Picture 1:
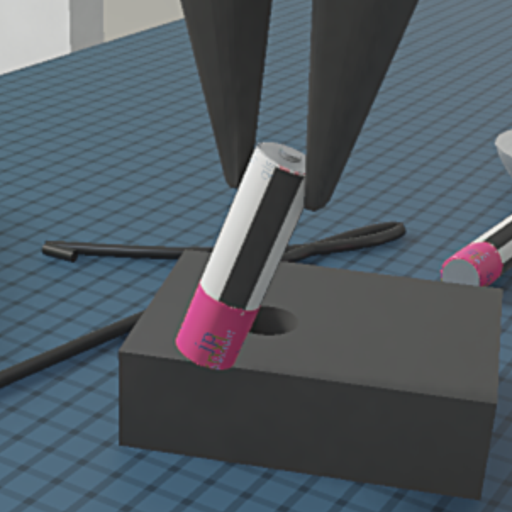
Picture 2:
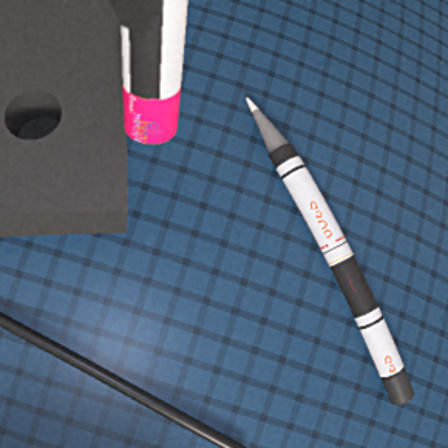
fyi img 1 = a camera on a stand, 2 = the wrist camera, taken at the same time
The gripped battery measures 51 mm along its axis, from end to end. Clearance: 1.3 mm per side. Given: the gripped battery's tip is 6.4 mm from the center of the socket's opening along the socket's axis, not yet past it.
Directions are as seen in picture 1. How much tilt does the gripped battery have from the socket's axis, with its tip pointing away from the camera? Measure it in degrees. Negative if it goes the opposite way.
1.9
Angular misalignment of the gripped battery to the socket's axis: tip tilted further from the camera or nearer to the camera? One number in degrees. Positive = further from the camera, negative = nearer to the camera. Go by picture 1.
1.9
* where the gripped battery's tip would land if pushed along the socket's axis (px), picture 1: (204, 376)
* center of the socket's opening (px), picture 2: (32, 114)
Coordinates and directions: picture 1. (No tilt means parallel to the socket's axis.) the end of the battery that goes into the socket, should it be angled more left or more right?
right
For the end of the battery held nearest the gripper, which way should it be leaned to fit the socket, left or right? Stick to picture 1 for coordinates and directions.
left
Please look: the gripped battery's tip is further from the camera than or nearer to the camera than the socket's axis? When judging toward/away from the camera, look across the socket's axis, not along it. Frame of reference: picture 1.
nearer
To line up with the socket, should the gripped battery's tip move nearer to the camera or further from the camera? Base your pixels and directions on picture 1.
further
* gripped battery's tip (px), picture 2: (150, 126)
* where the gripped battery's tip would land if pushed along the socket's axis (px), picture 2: (149, 135)
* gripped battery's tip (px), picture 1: (205, 351)
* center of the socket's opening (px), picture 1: (265, 320)
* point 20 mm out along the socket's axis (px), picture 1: (270, 247)
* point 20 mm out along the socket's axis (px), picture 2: (20, 80)
